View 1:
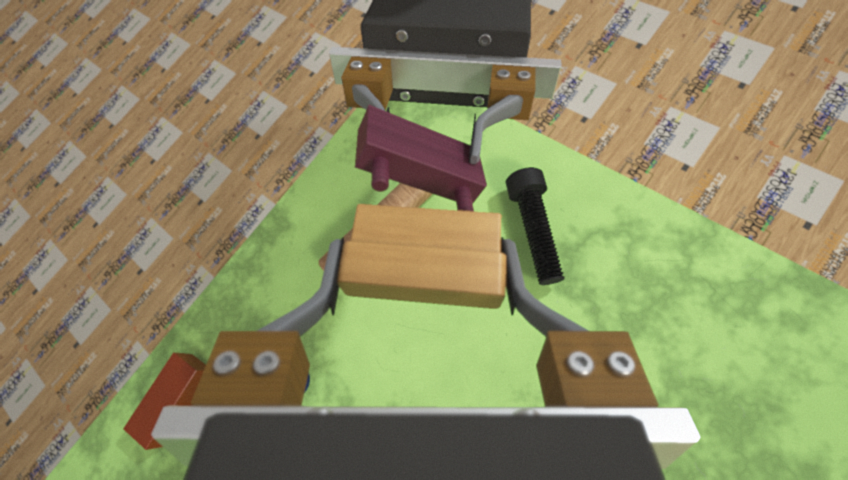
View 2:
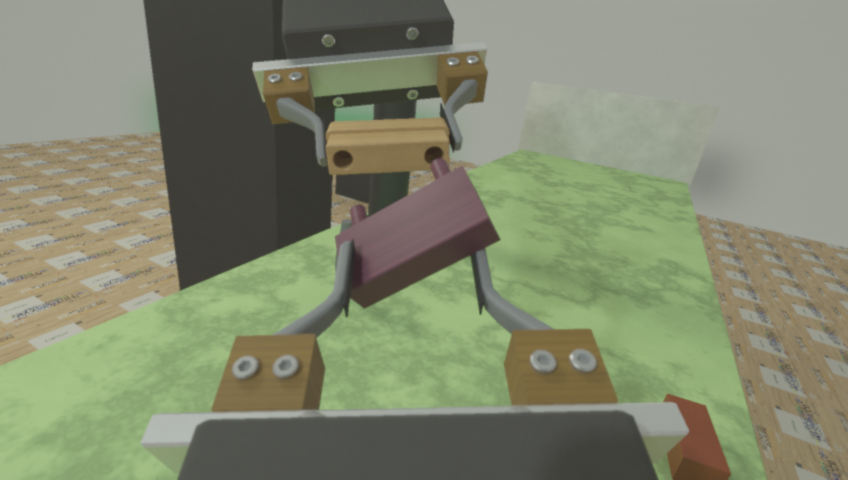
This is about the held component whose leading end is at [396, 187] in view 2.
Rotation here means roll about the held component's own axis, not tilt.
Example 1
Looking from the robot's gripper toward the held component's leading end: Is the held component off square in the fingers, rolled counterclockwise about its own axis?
Yes
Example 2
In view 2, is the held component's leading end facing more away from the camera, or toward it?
Away
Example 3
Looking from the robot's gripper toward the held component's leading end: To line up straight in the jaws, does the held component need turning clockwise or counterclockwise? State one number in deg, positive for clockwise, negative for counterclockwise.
26.7
